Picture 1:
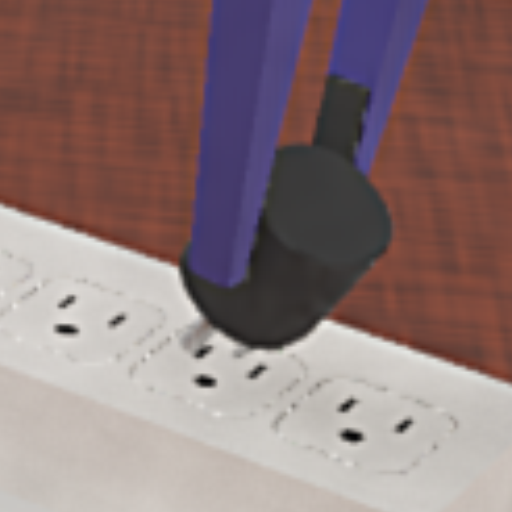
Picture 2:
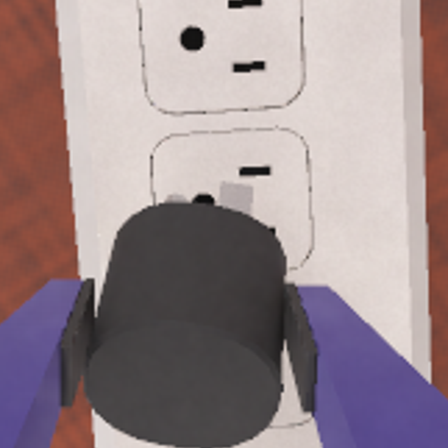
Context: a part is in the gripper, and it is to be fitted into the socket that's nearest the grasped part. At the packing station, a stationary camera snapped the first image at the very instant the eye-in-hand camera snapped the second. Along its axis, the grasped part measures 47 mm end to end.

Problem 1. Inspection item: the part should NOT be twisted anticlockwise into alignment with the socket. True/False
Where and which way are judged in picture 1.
False

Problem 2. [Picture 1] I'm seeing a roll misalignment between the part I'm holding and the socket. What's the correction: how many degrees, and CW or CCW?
13° CCW

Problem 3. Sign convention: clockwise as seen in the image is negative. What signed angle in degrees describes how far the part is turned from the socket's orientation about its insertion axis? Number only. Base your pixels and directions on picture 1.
-13

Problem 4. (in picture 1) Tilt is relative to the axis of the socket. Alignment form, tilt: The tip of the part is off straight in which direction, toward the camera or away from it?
The tip is off straight by 18° away from the camera.

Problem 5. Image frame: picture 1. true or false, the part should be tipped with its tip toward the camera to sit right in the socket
true

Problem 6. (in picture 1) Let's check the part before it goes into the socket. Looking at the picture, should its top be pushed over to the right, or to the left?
Left

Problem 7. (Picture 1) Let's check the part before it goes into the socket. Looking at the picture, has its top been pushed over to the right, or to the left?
Right

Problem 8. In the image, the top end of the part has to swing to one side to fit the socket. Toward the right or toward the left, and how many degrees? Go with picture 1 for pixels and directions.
Toward the left, 23°

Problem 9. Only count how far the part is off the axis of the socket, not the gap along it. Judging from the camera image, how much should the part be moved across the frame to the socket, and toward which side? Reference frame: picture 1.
3.3 mm toward the right

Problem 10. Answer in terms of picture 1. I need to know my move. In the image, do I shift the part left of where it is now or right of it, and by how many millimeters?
Right of it, 3.3 mm

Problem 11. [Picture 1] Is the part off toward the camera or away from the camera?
toward the camera
